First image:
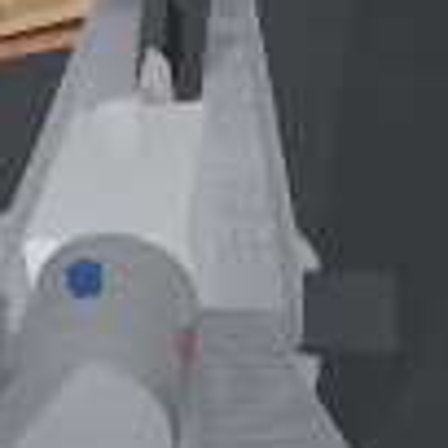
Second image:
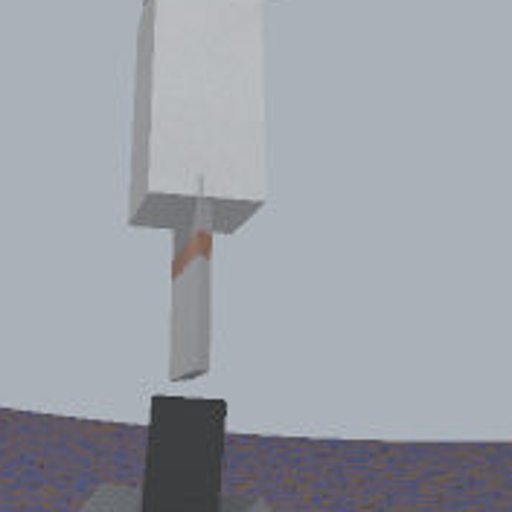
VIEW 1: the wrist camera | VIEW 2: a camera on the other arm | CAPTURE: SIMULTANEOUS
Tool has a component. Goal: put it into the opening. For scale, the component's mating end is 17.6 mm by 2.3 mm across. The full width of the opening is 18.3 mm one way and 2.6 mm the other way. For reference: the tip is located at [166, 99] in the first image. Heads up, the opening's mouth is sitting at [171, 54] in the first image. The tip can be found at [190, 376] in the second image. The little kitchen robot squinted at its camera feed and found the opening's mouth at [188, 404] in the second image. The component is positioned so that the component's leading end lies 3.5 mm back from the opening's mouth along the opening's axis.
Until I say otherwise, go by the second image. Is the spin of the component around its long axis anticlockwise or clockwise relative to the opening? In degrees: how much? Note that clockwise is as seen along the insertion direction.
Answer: anticlockwise, 12°
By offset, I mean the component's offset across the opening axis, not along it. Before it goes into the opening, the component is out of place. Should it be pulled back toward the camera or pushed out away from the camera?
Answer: Pushed out
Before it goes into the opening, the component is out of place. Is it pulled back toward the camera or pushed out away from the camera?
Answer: Pulled back
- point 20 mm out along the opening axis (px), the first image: [167, 107]
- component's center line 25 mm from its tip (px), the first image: [148, 173]
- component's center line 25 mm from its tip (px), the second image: [193, 202]
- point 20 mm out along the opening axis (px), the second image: [199, 269]
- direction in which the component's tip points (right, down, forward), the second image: [-0.03, 0.89, -0.45]
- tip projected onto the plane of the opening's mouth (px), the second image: [188, 401]
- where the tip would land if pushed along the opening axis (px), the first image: [167, 90]
